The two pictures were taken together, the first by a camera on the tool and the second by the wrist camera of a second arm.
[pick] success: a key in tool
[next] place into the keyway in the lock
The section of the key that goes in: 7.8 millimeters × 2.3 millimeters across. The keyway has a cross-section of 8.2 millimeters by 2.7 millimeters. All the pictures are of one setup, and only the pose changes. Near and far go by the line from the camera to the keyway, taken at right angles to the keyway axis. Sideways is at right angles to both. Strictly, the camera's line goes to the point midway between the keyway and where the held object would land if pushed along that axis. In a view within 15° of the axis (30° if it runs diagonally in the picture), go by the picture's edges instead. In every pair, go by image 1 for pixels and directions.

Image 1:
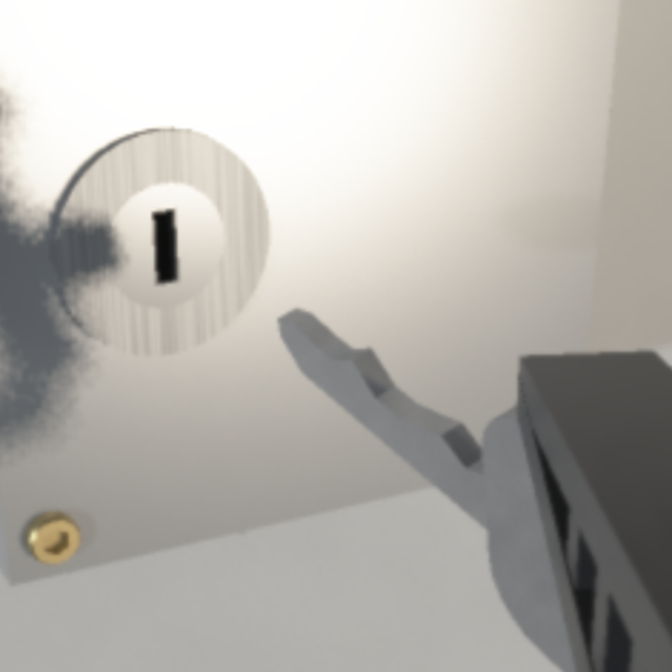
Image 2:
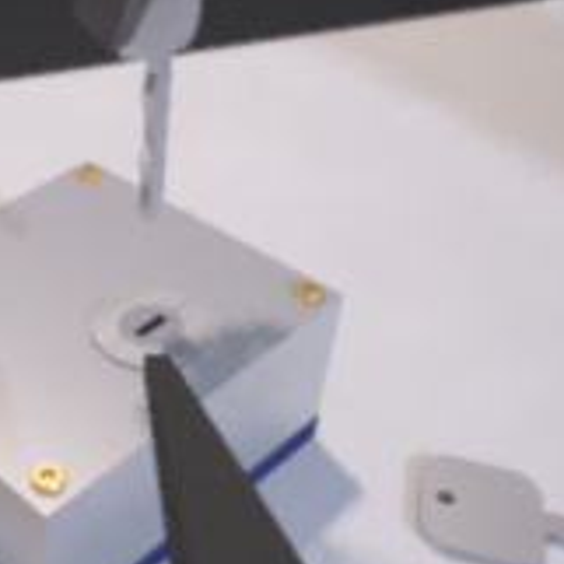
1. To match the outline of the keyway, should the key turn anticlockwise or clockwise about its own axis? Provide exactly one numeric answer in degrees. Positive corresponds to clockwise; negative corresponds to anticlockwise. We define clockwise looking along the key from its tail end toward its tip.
16
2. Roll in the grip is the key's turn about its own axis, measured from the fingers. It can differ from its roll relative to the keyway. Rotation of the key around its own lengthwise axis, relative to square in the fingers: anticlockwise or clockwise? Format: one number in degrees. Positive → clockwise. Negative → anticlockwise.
-14
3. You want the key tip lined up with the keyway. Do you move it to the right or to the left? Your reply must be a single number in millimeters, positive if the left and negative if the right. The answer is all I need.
3.1
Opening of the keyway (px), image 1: (165, 246)
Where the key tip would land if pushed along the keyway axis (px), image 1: (192, 249)
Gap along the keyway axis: 24.6 mm

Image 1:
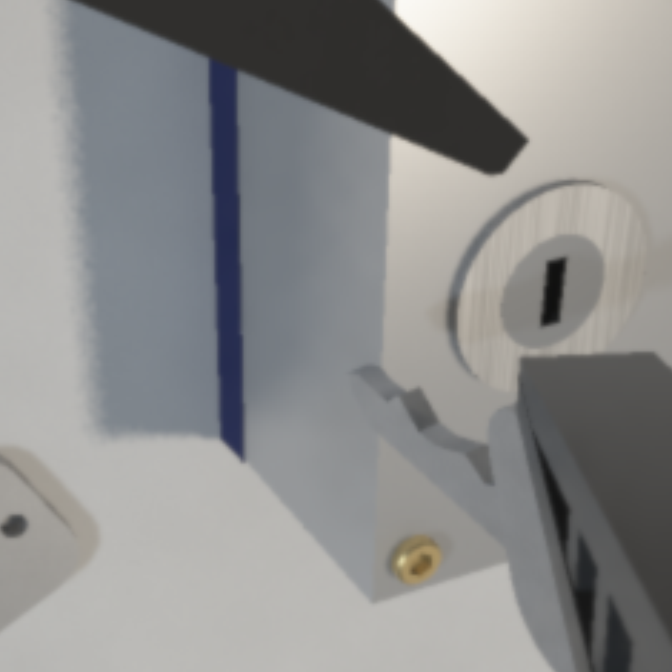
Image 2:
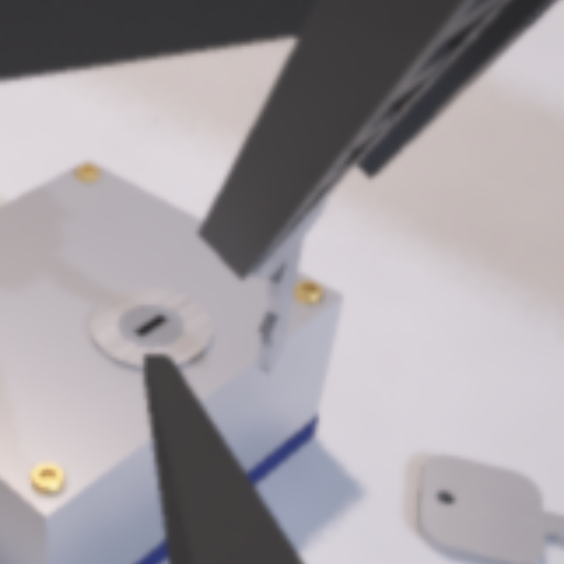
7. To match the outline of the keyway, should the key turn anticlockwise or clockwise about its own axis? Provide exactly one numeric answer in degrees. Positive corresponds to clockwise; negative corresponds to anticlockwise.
11
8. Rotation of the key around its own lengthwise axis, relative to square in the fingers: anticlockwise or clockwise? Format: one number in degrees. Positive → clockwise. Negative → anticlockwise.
-11
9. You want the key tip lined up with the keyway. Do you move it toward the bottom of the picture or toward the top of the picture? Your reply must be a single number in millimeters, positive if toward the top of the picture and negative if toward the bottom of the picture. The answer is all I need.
19.5
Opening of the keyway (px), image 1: (553, 292)
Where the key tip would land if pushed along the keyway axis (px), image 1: (320, 341)
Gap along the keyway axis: 8.7 mm
